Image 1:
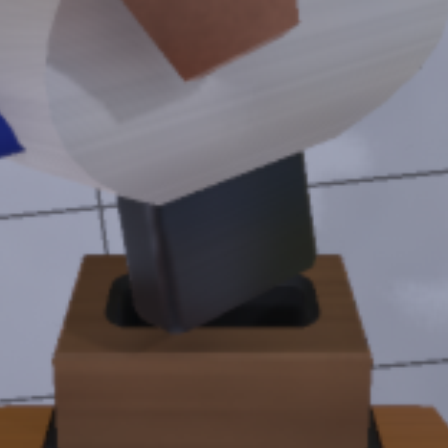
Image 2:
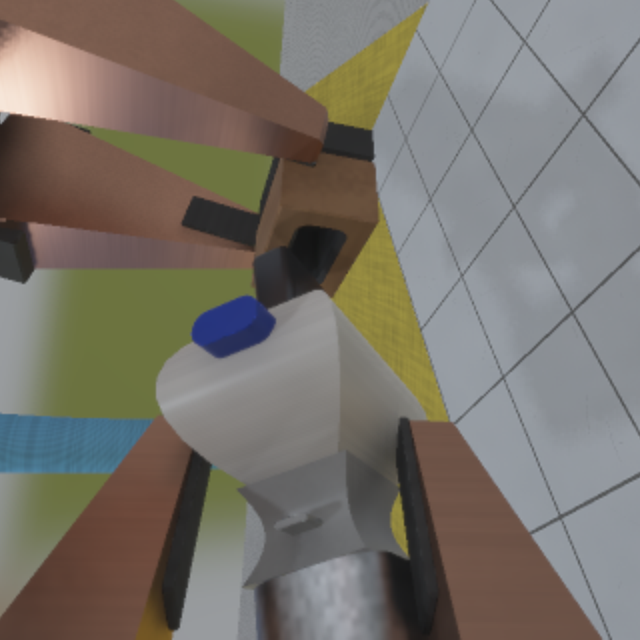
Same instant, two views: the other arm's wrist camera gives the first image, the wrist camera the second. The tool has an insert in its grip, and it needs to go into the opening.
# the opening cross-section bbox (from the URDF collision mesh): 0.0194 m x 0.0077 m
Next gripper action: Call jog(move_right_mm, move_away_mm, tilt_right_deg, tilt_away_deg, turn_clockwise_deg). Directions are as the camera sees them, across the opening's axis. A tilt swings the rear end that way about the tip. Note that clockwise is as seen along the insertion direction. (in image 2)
jog(3.5, -1.1, -10, 7, 39)

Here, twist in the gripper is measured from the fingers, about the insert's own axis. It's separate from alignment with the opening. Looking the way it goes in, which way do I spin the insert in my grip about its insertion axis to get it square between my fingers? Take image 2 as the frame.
Clockwise

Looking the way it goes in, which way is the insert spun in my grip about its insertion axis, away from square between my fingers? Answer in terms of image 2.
Counterclockwise
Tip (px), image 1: (231, 288)
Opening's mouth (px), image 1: (212, 298)
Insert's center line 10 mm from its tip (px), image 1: (216, 188)
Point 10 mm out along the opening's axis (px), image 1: (212, 209)
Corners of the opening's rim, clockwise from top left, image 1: (121, 277), (303, 277), (312, 322), (112, 322)
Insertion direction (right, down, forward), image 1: [0.00, 0.96, 0.28]
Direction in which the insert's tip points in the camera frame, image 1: [0.15, 0.98, 0.13]
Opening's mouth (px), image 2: (309, 258)
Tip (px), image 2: (290, 275)
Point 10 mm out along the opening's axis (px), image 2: (308, 307)
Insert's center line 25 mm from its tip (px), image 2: (312, 409)
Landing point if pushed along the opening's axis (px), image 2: (291, 260)
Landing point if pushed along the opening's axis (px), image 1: (230, 317)

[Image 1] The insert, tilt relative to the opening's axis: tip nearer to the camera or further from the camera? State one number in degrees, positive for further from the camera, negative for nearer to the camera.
-8.8

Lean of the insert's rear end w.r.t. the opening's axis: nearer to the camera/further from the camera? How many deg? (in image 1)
Further, 8.8°
